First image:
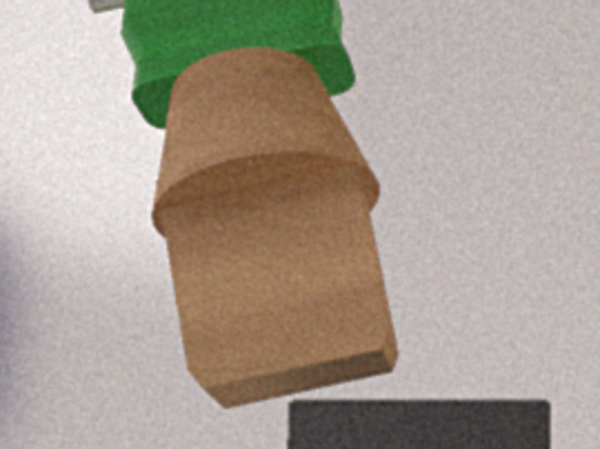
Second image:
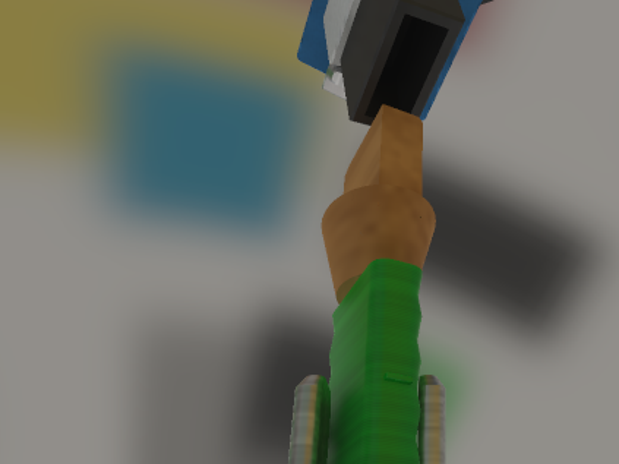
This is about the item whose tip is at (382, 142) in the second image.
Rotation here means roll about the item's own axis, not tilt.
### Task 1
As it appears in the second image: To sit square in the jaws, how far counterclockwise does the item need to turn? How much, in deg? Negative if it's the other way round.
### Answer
26
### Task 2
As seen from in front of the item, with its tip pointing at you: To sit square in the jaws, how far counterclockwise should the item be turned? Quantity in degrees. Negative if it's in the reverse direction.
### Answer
-26
